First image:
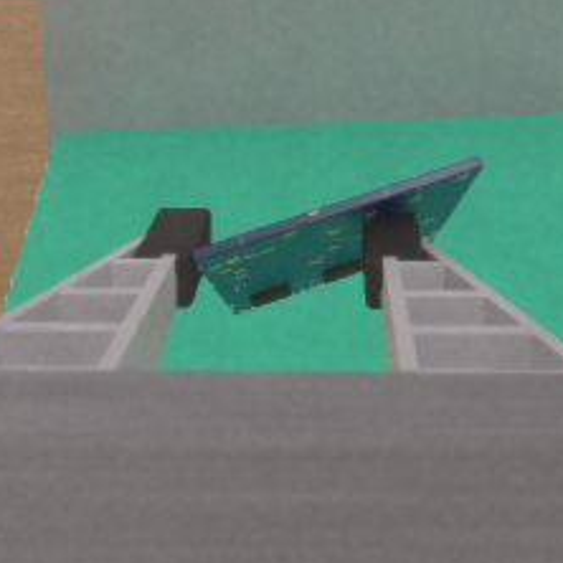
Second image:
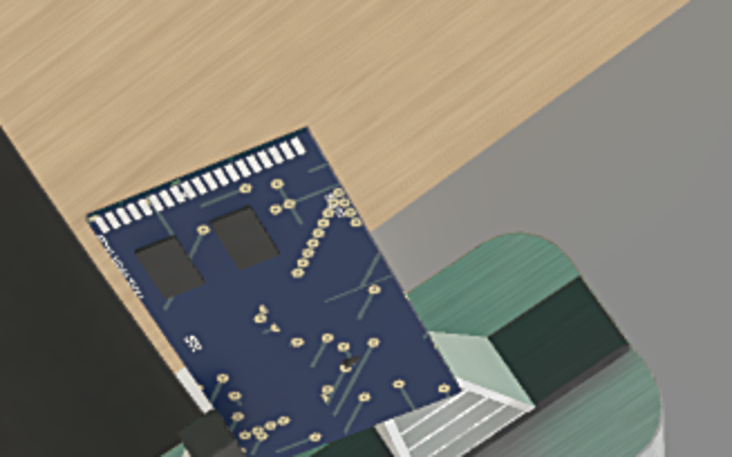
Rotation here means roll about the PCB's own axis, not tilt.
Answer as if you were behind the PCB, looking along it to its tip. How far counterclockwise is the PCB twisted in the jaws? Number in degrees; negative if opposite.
19
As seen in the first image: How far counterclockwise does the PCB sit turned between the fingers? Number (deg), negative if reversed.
19
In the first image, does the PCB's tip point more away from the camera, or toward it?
Away
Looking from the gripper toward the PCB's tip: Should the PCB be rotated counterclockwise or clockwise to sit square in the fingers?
Clockwise
